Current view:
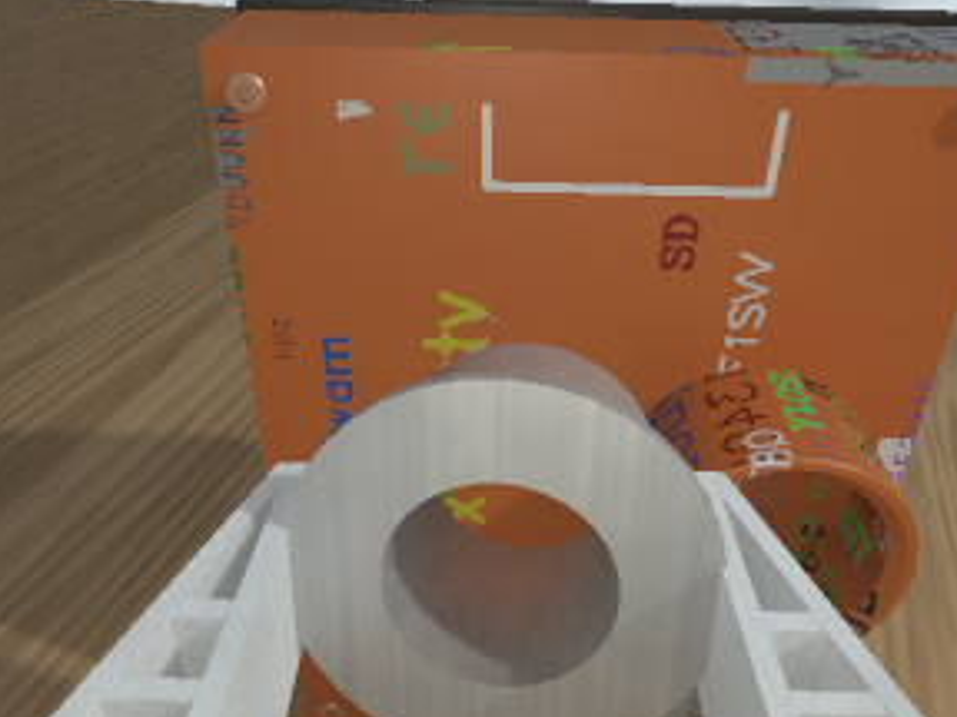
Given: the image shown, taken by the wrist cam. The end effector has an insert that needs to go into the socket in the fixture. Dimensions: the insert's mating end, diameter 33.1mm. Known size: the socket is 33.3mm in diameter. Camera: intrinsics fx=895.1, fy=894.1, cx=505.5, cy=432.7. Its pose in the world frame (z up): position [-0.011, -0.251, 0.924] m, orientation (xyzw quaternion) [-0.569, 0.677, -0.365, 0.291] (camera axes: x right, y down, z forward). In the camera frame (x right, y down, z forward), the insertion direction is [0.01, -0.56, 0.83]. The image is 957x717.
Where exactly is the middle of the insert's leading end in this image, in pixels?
(524,467)

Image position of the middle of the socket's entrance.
(773,574)

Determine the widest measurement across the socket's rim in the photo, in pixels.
239 px

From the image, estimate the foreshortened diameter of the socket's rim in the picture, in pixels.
167 px

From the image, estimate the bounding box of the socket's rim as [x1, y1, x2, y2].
[656, 483, 892, 654]

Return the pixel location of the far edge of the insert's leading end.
(551,576)

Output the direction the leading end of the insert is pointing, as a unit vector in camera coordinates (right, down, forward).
[0.11, -0.41, 0.91]

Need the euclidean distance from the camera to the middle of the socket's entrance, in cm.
13.5 cm

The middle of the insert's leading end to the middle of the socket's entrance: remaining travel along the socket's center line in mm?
3.5 mm

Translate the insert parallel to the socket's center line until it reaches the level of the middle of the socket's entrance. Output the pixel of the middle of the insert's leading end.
(524,451)

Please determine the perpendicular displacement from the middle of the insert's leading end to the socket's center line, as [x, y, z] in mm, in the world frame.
[-6.9, -35.6, -20.7]

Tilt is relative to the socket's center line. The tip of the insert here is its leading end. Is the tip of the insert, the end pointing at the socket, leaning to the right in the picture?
Yes

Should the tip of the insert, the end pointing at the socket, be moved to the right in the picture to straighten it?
No

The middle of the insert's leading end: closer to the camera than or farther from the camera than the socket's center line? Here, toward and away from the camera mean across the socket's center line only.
closer

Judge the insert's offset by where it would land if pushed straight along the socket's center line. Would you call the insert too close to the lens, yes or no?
Yes

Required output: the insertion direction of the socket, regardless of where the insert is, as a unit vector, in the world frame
[0.98, -0.19, 0.00]

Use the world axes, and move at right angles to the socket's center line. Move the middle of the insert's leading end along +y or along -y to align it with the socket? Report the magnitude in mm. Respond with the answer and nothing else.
-y, 35.6 mm

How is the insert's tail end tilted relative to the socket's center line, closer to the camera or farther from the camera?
closer
